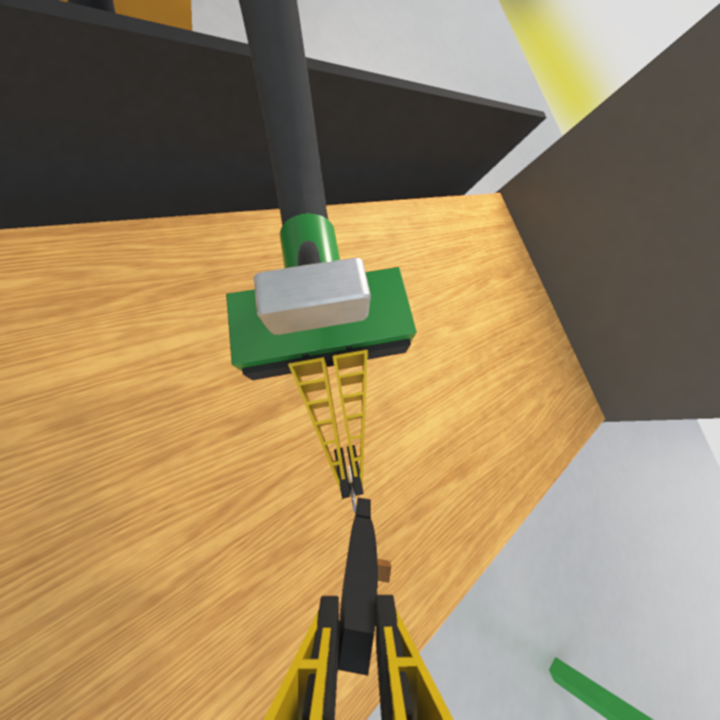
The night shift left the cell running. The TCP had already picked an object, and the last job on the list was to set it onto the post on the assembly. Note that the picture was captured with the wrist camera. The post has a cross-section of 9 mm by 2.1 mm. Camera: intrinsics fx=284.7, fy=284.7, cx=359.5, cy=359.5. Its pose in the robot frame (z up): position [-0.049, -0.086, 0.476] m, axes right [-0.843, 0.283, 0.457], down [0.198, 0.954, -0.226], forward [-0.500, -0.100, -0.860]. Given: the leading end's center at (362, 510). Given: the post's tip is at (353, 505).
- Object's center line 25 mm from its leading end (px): (361, 532)
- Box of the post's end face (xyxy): [352, 499, 355, 511]
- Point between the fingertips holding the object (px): (357, 620)
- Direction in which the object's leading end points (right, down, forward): [0.03, 0.05, 1.00]
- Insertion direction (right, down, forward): [-0.06, 0.10, 0.99]
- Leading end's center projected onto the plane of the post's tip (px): (361, 505)
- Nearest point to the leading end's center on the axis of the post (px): (354, 510)

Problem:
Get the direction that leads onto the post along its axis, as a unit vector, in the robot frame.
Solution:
[-0.42, -0.02, -0.91]

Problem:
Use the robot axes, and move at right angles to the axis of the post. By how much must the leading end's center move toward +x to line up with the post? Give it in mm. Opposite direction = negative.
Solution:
4

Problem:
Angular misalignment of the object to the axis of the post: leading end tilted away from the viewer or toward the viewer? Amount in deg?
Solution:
2 degrees toward

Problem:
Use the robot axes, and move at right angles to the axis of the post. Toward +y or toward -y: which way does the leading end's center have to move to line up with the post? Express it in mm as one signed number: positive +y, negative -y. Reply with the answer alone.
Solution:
-2

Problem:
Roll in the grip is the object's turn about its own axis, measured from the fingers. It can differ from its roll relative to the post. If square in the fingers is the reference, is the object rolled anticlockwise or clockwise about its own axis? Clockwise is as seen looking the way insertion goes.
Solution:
Clockwise

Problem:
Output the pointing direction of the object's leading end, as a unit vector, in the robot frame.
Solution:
[-0.51, -0.04, -0.86]

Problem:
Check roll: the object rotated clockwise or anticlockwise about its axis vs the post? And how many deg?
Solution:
19 degrees clockwise

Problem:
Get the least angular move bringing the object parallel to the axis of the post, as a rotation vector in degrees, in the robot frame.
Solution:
[1, -6, 0]

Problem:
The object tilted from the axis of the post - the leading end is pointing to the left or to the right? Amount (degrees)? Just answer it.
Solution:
6 degrees right

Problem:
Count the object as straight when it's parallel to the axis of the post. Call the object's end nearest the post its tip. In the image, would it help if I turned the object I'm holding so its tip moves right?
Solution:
No
